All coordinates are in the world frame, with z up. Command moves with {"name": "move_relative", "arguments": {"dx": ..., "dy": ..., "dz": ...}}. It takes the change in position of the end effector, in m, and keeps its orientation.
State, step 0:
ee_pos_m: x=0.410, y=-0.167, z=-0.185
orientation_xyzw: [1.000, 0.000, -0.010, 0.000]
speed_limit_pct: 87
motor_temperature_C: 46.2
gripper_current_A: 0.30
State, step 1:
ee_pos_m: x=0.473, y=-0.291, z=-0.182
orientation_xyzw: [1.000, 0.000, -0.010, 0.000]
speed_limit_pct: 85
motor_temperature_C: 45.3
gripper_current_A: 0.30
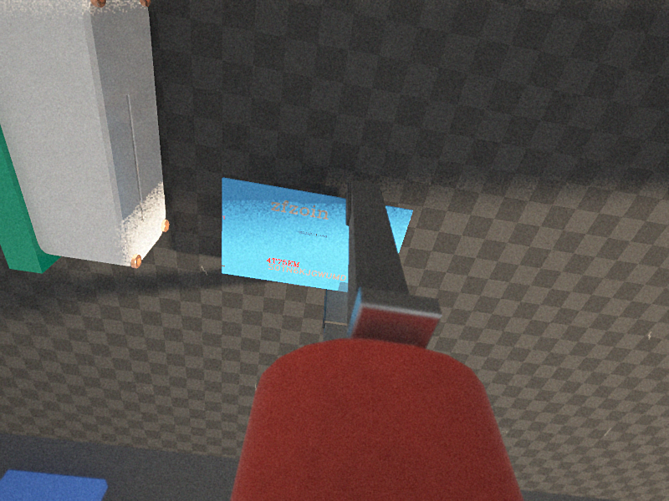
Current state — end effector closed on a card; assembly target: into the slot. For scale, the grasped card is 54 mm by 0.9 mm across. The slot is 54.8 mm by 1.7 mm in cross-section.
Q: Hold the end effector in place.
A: {"name": "move_relative", "arguments": {"dx": 0.000, "dy": 0.000, "dz": 0.000}}
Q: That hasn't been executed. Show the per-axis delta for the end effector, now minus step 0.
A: x=0.063, y=-0.124, z=0.003
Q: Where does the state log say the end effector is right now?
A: x=0.473, y=-0.291, z=-0.182
